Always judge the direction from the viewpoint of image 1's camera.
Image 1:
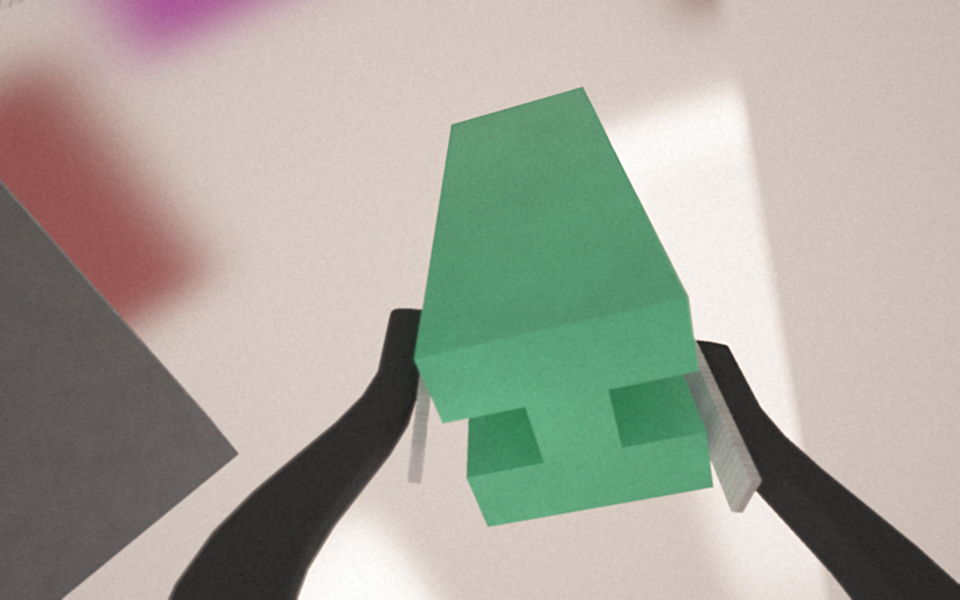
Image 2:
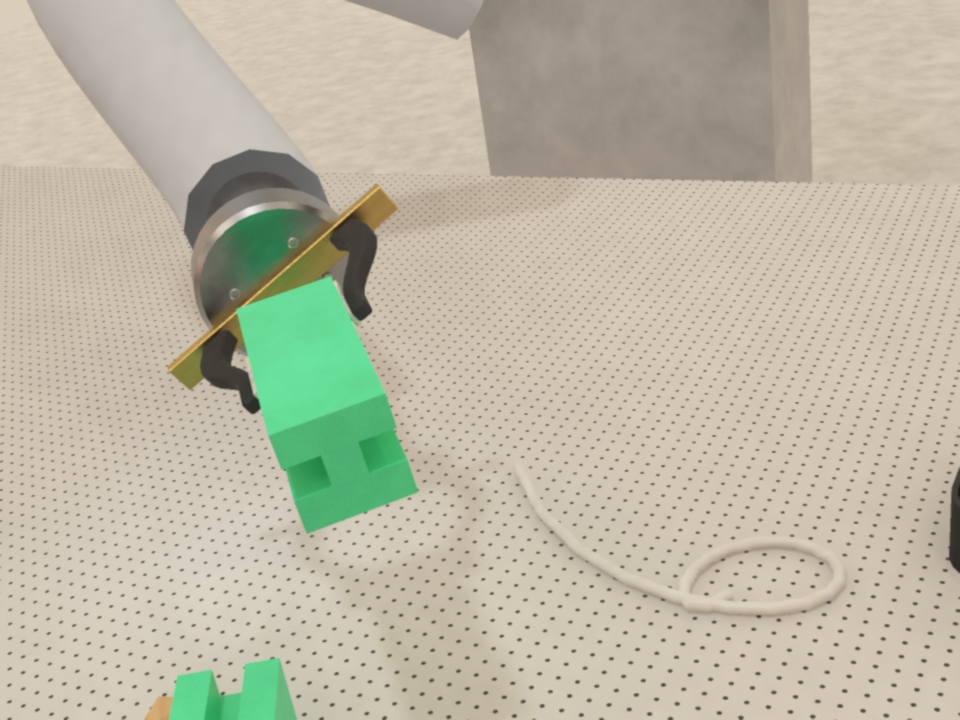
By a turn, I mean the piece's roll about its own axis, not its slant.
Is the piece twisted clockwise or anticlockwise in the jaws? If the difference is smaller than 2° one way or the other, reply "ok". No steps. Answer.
Anticlockwise
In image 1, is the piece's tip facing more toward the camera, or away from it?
Away
